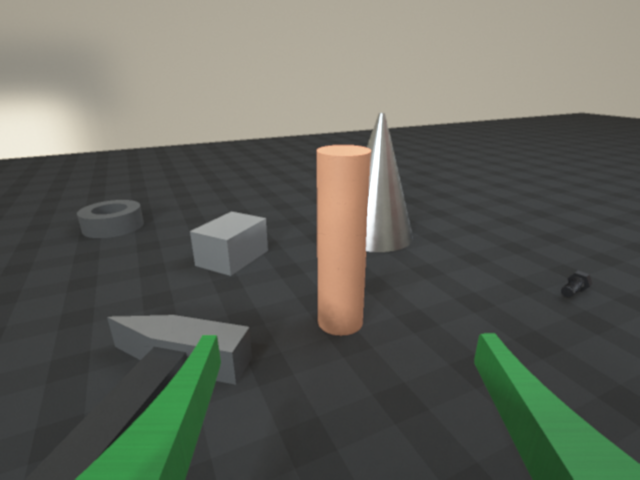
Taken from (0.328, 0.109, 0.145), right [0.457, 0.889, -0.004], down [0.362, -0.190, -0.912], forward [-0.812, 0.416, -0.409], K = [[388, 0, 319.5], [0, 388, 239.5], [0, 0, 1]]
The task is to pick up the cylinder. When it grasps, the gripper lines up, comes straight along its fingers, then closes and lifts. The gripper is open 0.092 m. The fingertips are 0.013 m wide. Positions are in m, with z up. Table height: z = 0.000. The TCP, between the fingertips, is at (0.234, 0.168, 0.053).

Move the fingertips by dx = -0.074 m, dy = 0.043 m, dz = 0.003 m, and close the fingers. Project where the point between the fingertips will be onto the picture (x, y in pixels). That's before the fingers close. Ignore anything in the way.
(346, 241)

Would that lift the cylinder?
Yes.
